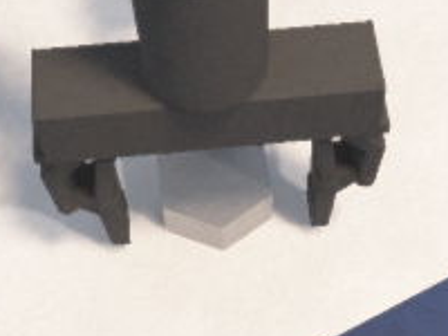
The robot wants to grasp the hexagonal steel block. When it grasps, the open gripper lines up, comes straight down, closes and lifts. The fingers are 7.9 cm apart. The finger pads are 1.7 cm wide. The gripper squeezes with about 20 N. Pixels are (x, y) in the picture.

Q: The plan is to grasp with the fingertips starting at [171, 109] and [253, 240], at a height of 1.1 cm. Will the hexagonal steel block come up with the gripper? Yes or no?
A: Yes
